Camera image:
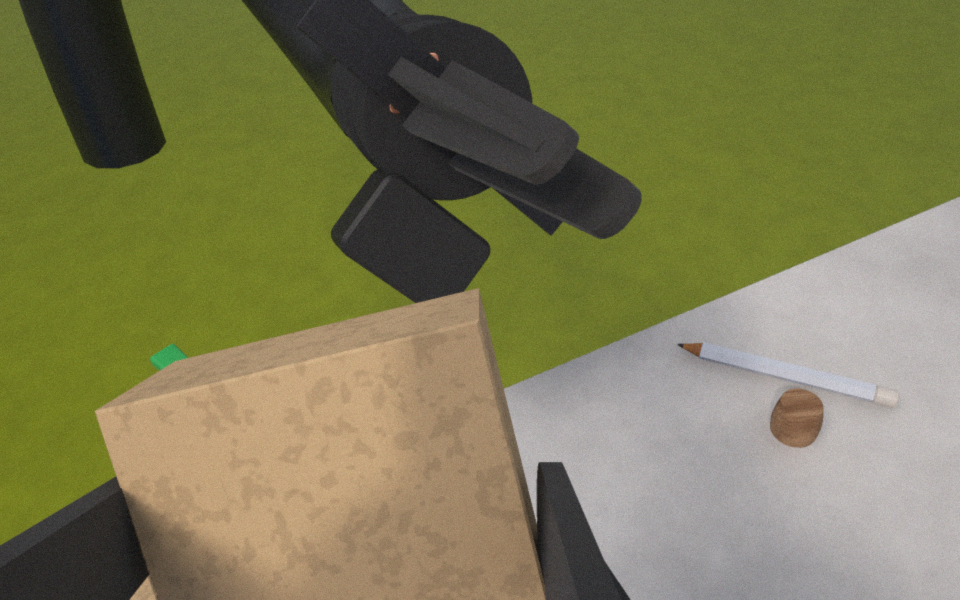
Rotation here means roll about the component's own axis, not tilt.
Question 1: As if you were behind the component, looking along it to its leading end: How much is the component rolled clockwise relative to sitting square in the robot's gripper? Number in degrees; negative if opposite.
-13
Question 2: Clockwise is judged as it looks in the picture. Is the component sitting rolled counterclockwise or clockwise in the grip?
counterclockwise
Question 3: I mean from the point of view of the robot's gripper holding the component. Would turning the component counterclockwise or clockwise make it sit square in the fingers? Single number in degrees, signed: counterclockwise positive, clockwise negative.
-13
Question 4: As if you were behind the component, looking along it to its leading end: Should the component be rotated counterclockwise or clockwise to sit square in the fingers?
clockwise
